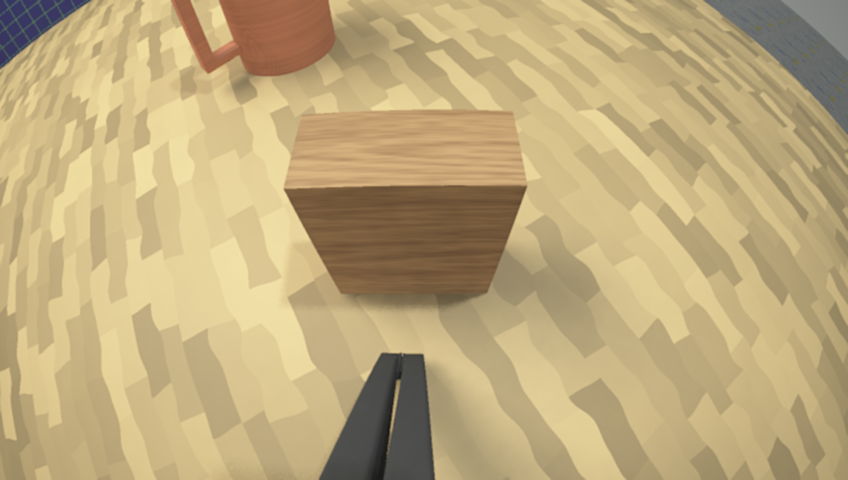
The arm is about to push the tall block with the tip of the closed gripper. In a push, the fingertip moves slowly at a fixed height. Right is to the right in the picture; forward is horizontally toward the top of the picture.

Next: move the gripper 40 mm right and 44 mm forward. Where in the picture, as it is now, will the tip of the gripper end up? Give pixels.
(499, 252)

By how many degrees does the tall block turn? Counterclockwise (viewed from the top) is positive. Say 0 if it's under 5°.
23

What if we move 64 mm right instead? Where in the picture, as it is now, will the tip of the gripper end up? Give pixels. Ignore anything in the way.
(565, 351)

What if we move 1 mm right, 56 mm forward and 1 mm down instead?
(407, 230)
